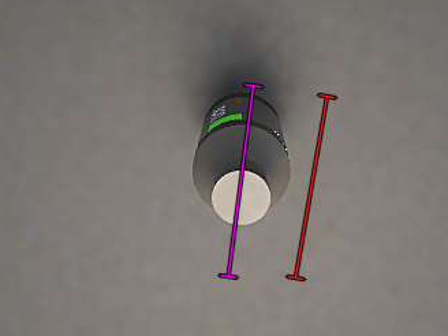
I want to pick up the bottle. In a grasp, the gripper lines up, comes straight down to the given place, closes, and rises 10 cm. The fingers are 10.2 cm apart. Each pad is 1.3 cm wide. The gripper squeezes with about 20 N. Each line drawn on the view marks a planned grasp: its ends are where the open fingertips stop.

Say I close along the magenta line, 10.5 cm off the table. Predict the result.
It's held firmly, and lifts cleanly.
